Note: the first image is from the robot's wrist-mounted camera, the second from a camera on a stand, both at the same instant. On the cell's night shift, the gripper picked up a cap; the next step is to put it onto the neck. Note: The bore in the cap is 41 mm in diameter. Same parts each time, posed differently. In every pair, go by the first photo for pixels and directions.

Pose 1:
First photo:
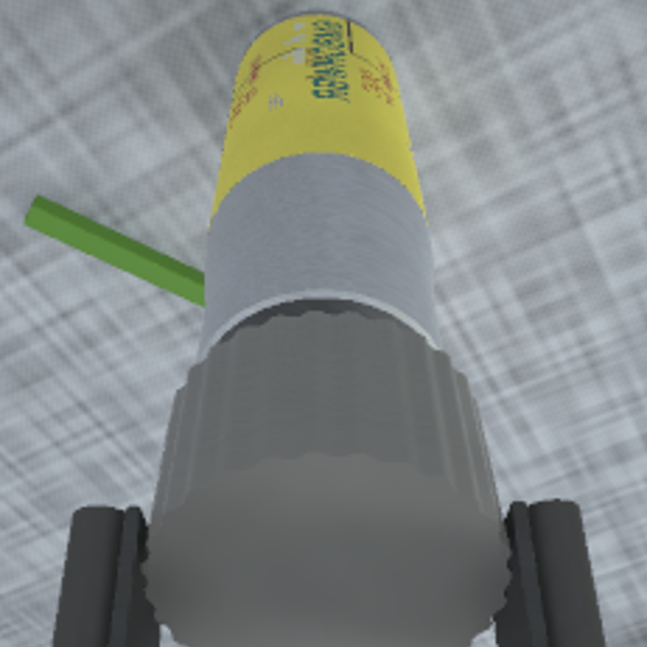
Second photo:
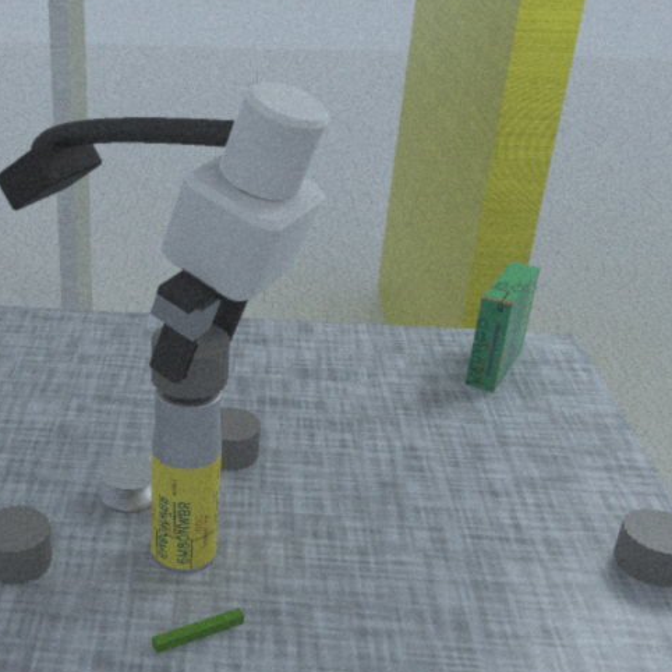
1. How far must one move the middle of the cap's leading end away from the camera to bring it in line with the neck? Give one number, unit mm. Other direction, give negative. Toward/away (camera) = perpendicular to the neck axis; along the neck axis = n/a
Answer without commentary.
-0.5
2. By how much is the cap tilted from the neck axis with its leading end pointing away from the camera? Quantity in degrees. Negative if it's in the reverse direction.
0.1
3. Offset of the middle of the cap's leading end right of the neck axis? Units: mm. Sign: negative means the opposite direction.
0.4
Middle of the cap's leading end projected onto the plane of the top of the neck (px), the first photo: x=323, y=401

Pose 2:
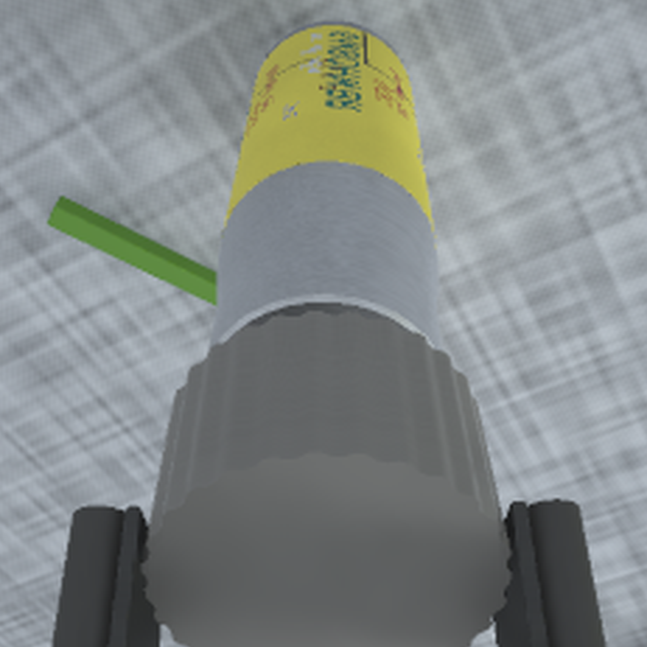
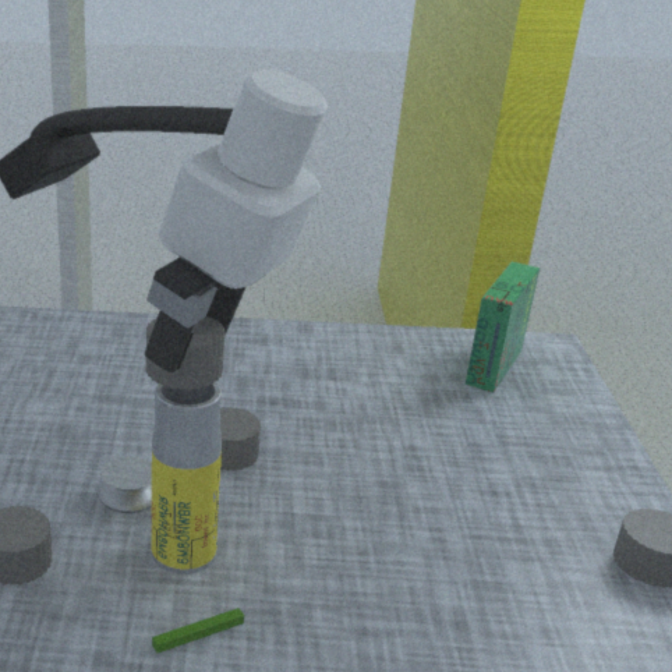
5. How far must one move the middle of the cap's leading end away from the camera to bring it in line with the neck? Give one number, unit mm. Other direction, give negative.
3.4
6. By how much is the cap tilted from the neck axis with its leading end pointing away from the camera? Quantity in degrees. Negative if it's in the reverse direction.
0.1
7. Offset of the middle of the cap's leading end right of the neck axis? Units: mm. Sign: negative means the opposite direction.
0.2
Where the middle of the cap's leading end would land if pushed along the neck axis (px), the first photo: x=325, y=382

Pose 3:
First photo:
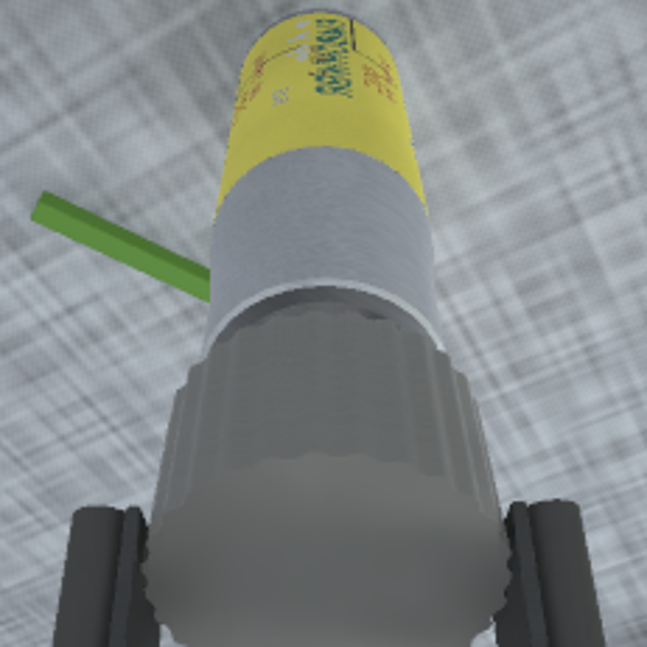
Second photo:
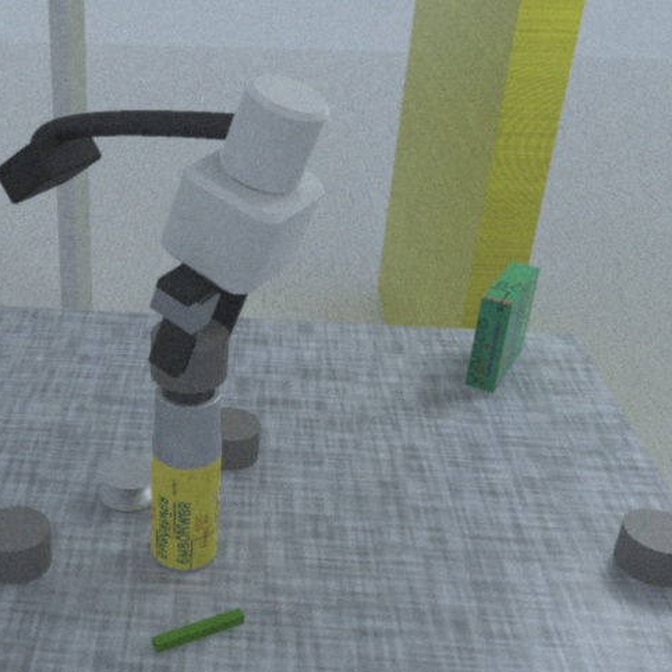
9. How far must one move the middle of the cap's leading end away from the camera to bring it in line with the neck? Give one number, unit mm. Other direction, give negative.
0.0
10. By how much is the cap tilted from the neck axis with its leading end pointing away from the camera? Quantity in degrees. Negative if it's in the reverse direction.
0.0
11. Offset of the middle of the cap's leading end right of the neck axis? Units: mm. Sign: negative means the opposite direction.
0.0
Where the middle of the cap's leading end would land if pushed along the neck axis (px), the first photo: x=323, y=386

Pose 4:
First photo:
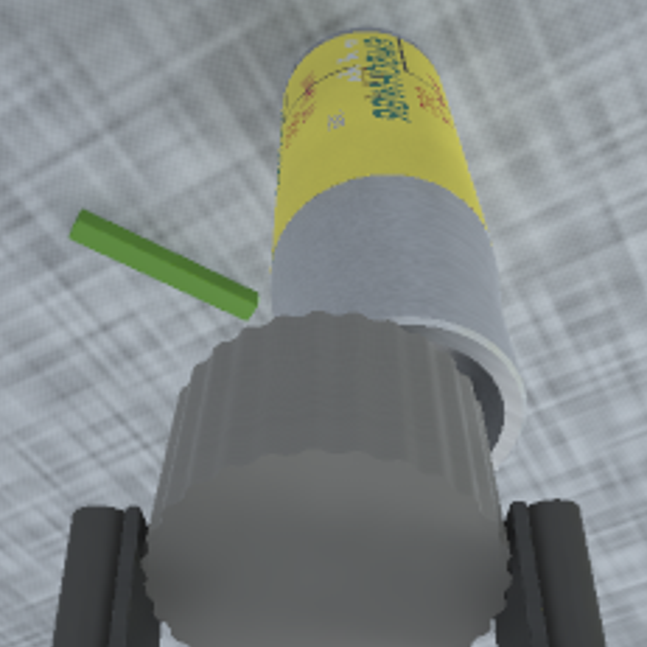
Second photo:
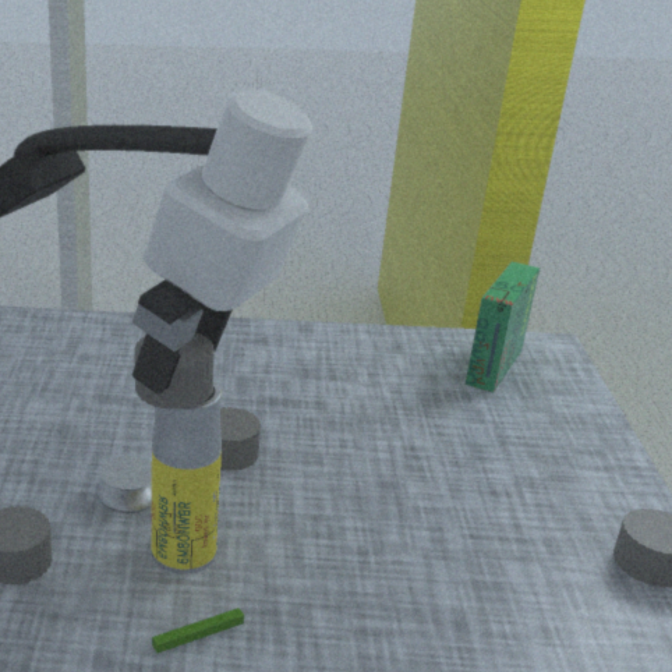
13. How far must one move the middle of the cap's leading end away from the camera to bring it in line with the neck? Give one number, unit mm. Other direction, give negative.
3.6
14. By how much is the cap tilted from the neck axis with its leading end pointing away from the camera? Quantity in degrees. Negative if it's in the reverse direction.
0.9
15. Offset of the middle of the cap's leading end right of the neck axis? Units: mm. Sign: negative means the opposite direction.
-10.9
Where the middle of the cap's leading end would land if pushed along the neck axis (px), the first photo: x=327, y=410

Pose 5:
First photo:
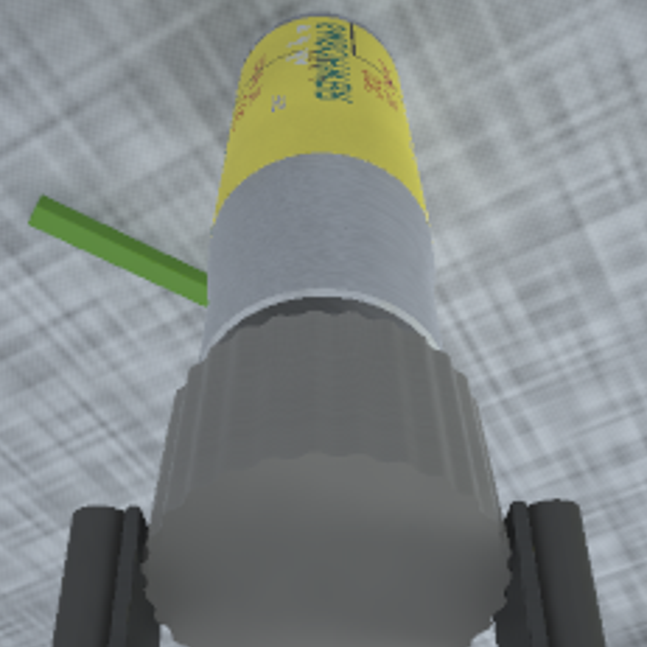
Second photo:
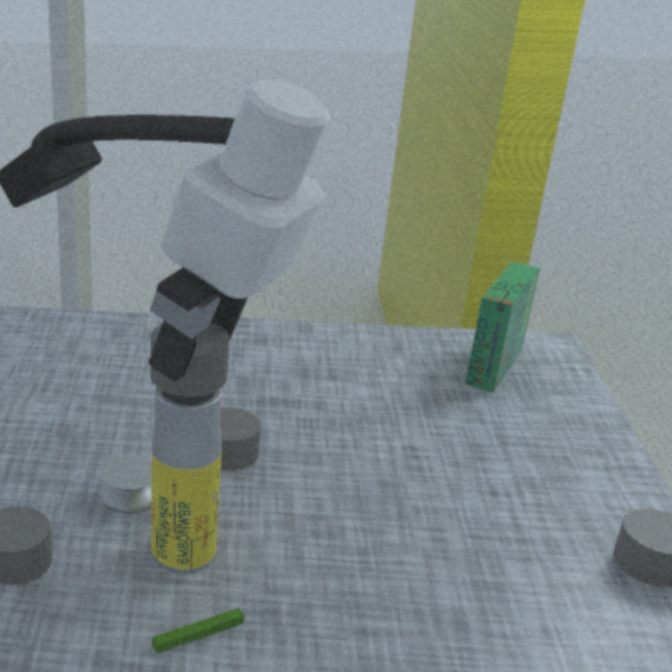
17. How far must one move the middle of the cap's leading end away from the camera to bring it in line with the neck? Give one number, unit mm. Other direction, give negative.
0.1
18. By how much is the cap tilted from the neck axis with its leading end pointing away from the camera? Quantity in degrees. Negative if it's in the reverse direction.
0.0
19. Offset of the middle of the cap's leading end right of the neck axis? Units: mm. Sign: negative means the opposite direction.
0.3
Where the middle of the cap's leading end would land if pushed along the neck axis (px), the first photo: x=324, y=396

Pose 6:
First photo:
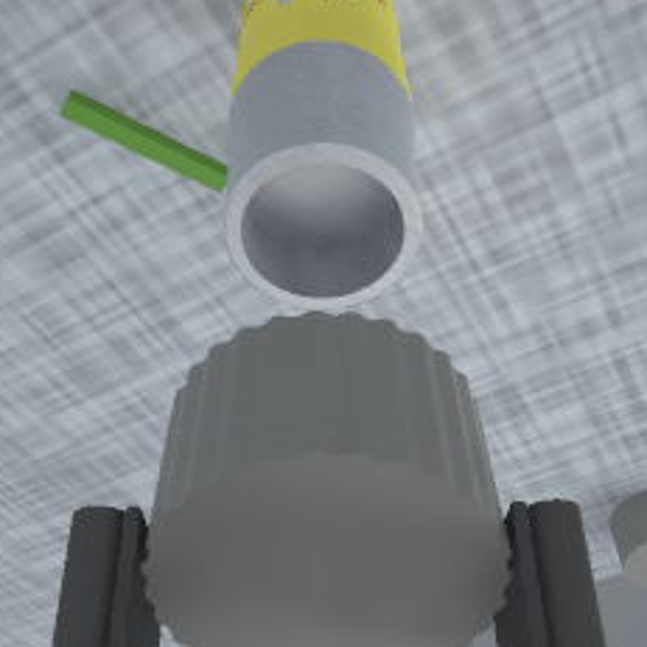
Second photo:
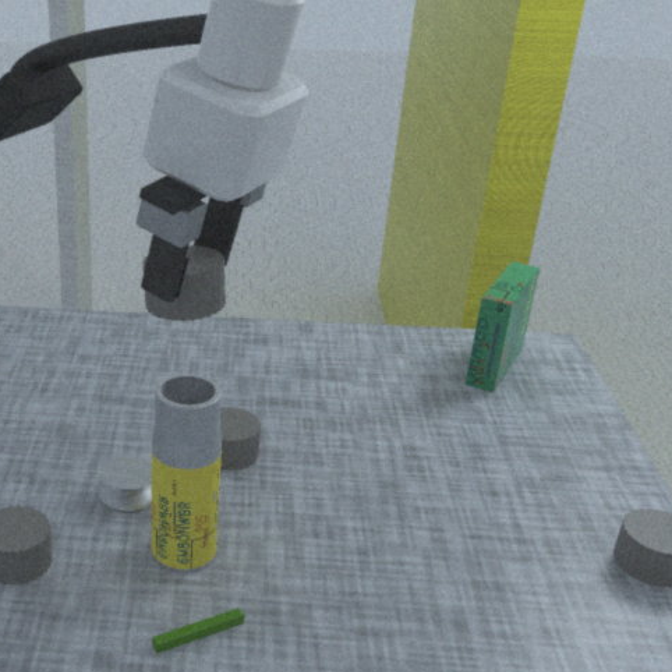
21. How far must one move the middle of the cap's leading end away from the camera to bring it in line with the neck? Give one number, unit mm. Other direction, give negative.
3.2
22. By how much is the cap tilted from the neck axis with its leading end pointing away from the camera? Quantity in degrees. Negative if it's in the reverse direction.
4.8
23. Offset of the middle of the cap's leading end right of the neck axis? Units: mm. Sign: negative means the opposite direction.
-0.2
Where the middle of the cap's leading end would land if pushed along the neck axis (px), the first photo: x=321, y=220
